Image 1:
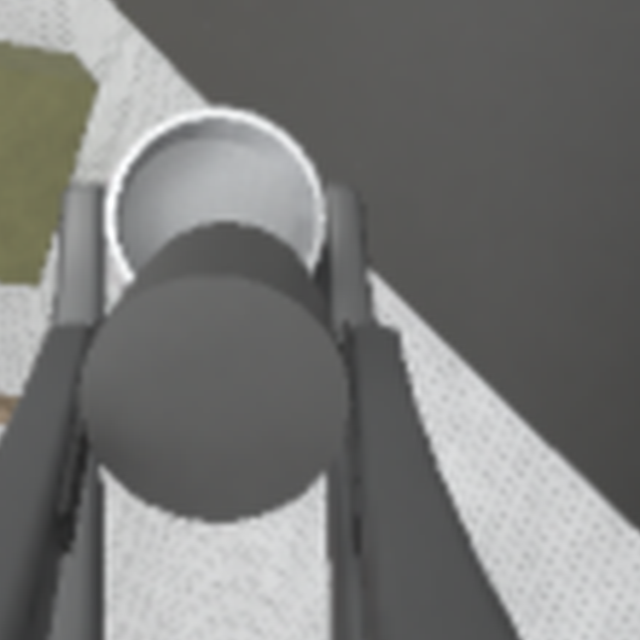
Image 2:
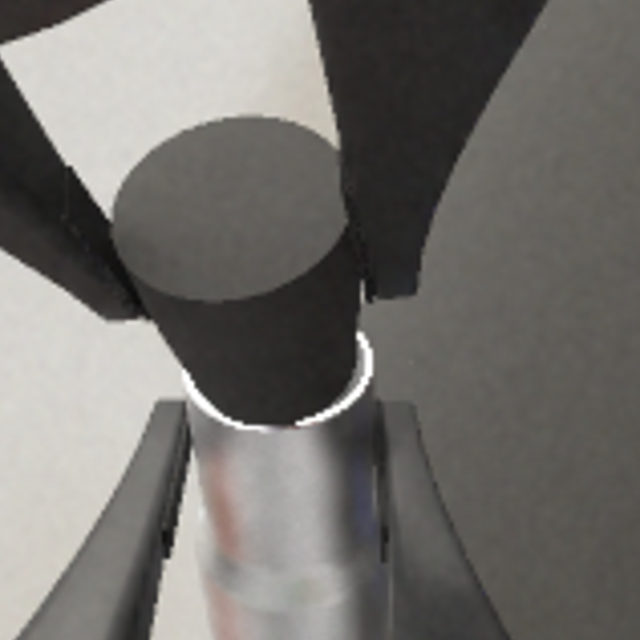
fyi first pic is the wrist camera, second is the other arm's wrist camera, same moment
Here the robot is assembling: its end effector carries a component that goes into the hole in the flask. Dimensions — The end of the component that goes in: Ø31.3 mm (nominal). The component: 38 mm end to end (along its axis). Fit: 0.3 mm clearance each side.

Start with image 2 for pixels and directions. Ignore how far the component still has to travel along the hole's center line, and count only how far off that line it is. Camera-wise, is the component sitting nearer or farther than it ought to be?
nearer

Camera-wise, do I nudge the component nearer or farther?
farther

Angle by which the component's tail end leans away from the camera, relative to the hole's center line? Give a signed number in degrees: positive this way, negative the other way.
-16

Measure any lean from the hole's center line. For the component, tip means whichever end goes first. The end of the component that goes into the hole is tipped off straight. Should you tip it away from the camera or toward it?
toward
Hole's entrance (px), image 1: [216, 217]
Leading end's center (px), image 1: [227, 309]
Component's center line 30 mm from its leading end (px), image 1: [217, 381]
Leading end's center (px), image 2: [275, 356]
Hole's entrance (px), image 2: [277, 362]
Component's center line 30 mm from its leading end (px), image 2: [240, 238]
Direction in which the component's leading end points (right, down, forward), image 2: [0.12, 0.75, 0.65]
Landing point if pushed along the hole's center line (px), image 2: [279, 415]
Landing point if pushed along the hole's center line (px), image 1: [223, 306]

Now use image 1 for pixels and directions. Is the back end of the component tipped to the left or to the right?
left
